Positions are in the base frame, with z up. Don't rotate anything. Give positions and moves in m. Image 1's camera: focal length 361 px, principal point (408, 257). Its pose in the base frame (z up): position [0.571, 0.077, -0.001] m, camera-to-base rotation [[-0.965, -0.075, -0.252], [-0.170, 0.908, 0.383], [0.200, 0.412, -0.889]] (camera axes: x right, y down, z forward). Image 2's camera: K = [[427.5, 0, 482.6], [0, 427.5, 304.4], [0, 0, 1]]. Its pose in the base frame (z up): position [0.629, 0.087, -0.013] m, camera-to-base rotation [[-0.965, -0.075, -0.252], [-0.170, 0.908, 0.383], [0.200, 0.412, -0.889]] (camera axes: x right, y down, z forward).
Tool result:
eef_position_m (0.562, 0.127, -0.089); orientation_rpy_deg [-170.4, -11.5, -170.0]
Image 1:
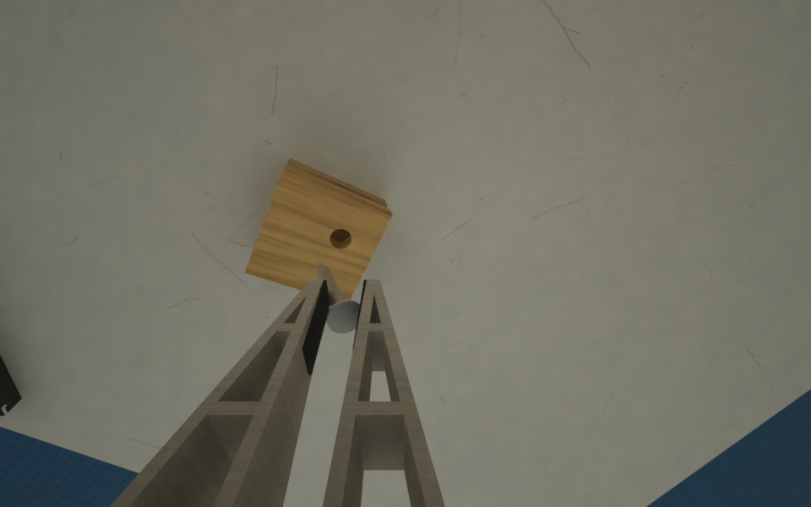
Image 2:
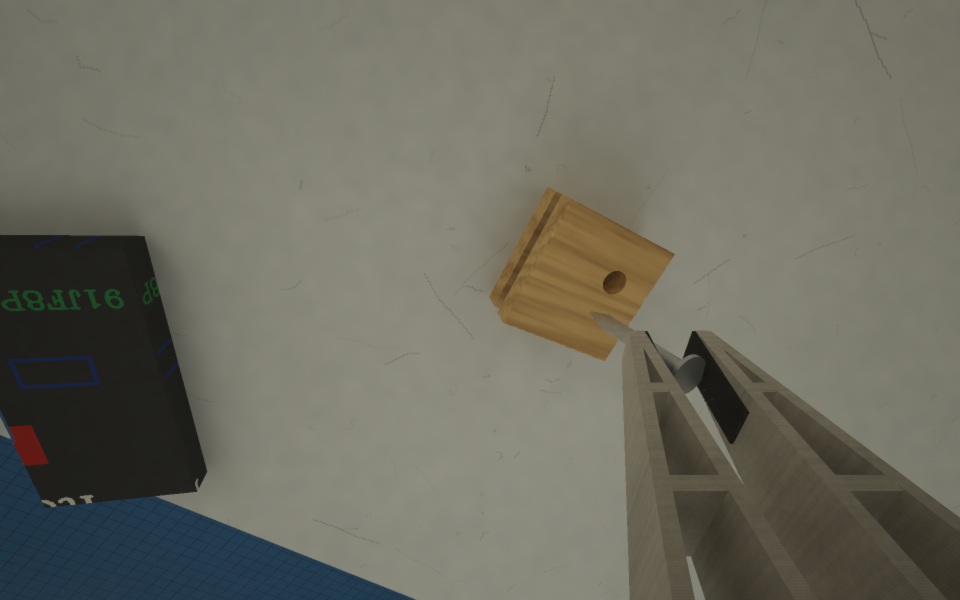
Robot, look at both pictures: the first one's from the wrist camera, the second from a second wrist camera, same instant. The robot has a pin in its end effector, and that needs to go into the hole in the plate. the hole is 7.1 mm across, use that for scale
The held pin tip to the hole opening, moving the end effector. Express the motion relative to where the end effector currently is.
(-0.006, -0.008, -0.003)

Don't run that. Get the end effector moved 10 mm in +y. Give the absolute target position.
(0.562, 0.137, -0.089)
